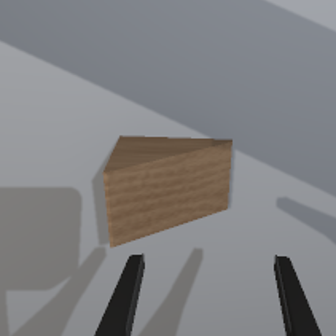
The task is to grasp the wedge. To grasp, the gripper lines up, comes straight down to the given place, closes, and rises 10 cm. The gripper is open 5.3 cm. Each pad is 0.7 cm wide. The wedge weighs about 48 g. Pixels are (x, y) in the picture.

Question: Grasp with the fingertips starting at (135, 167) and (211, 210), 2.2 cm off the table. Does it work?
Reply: No.
